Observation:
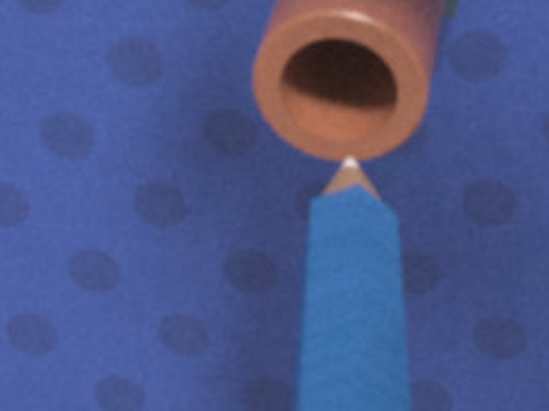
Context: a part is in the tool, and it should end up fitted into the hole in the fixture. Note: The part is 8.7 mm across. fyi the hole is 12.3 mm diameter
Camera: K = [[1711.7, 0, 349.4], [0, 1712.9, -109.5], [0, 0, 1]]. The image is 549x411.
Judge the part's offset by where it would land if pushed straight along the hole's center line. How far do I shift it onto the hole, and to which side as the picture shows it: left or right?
2.8 mm to the left
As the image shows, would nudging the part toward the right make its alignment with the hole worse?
Yes
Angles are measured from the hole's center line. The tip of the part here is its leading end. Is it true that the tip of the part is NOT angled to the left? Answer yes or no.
no
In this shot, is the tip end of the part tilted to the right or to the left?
It's tilted to the left.
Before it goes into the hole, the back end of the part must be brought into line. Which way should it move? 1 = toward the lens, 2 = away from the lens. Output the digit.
2
